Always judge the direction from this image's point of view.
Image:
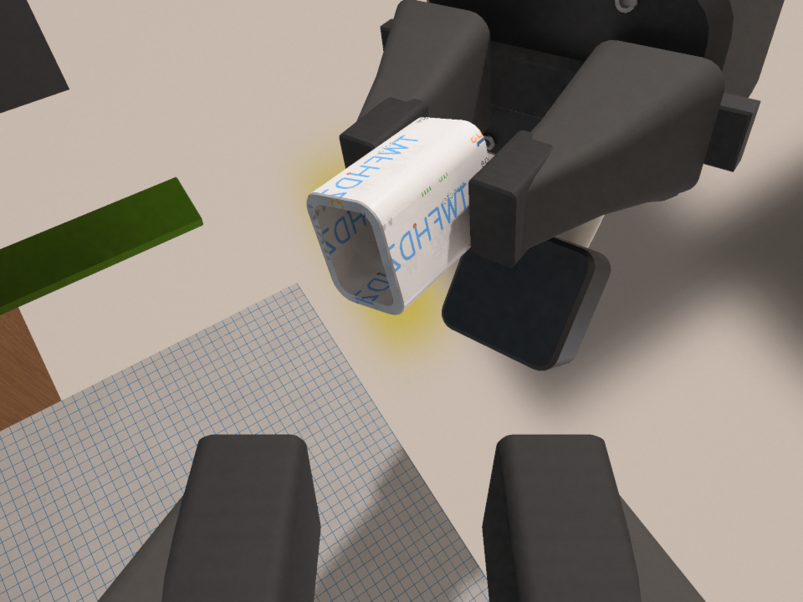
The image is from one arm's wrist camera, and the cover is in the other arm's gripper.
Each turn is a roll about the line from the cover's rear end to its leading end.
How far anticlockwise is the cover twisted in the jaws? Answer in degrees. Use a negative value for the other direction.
12
